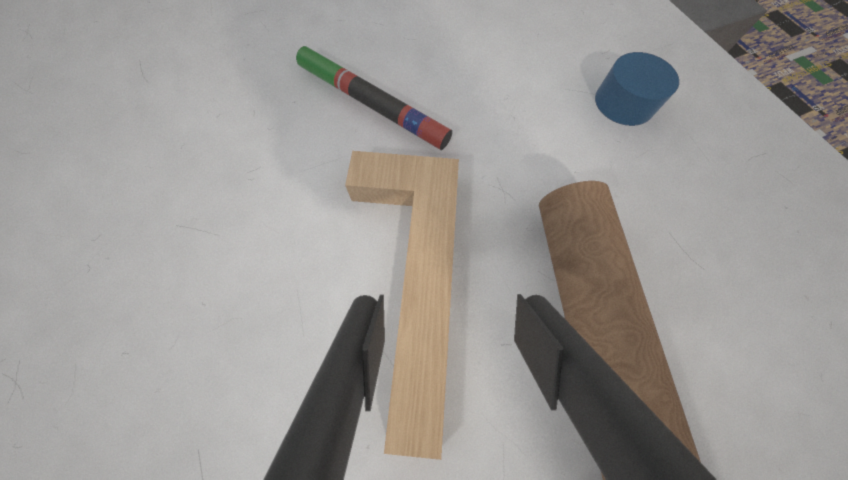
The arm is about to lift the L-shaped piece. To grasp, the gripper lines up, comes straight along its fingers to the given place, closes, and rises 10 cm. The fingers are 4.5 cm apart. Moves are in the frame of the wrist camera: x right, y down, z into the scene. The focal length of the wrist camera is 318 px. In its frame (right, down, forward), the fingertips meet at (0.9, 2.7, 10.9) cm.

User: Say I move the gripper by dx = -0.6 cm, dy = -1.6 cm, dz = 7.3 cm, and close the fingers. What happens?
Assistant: It's held firmly, and lifts cleanly.

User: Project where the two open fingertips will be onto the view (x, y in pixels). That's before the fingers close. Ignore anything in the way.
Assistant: (390, 258) and (468, 258)

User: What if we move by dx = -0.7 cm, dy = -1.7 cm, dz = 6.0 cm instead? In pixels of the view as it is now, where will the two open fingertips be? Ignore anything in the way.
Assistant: (386, 258) and (470, 258)

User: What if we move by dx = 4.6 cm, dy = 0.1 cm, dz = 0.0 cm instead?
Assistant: (518, 320) and (648, 319)

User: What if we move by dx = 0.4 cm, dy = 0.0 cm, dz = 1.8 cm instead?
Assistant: (399, 306) and (511, 306)

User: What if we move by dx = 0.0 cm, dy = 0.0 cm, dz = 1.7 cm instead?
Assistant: (389, 307) and (503, 307)

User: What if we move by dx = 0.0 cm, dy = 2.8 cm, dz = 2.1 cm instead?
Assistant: (390, 374) and (500, 374)

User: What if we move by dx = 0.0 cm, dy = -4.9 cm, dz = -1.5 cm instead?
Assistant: (378, 164) and (529, 164)

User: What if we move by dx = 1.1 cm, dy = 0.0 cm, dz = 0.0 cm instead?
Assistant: (416, 316) and (547, 316)

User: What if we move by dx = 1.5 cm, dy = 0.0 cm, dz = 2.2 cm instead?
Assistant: (428, 305) and (537, 304)
